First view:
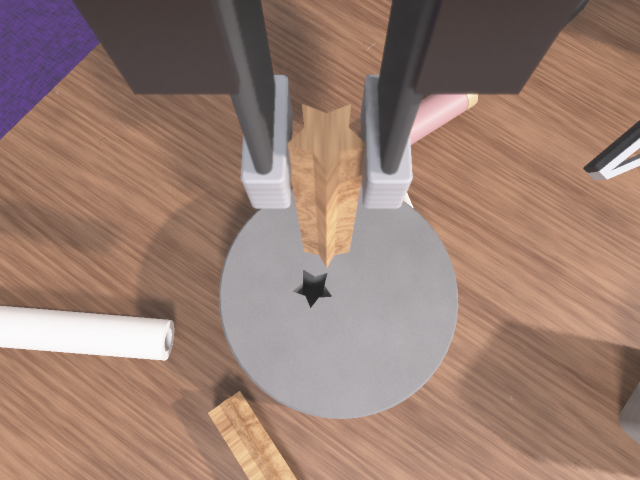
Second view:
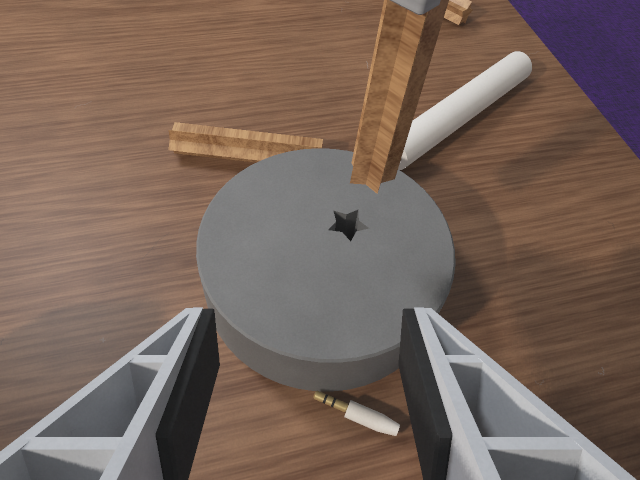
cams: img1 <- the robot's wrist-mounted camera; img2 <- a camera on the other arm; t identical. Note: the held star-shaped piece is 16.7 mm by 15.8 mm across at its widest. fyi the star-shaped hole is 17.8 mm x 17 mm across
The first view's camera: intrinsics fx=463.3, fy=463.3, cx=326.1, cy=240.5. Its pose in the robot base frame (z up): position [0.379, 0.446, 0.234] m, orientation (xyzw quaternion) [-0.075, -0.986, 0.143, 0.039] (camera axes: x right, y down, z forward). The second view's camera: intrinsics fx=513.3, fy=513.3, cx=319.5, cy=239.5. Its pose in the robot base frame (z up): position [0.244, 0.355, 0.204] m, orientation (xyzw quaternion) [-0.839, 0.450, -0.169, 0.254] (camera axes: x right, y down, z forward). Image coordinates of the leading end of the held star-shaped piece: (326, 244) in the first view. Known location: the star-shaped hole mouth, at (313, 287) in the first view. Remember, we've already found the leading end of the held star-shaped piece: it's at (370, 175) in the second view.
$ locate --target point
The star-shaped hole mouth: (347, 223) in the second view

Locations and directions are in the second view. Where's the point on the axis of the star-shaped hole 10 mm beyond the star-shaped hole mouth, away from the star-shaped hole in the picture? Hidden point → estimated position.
(350, 209)
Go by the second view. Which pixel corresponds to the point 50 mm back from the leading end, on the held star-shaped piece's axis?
(401, 48)
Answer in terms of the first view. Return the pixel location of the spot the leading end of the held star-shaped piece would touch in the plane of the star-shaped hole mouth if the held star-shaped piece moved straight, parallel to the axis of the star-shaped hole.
(321, 269)
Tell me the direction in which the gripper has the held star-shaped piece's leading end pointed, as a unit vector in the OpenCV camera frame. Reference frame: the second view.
[-0.10, 0.61, 0.79]
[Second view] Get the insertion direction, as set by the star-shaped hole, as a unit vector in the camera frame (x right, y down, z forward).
[-0.06, 0.58, 0.81]
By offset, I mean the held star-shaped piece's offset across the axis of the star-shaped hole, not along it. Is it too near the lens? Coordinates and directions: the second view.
Yes
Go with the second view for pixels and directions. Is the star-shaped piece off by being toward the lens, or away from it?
Toward the lens, 7.5 mm.
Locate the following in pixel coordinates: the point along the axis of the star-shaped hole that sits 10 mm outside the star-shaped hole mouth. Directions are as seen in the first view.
(313, 283)
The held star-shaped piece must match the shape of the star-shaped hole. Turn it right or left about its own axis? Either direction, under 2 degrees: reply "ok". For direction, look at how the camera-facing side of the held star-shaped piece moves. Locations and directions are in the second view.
left
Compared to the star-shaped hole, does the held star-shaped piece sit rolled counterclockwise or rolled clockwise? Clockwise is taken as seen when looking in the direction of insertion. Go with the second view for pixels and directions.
counterclockwise
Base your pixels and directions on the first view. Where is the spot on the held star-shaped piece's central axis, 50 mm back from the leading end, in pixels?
(326, 191)
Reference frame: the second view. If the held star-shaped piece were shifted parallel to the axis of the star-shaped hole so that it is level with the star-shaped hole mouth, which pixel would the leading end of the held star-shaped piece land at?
(357, 240)
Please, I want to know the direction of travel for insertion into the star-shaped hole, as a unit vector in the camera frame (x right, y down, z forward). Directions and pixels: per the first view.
[-0.06, 0.29, 0.96]
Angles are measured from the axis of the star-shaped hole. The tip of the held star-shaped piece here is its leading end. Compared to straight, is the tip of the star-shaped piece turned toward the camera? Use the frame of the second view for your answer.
Yes
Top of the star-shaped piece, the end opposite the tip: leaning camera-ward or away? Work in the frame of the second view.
Away
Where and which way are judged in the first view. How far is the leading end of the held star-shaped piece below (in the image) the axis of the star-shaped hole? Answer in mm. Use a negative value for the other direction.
-8.4
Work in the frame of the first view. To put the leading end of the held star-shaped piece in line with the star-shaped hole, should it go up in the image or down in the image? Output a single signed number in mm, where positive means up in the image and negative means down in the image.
-8.4
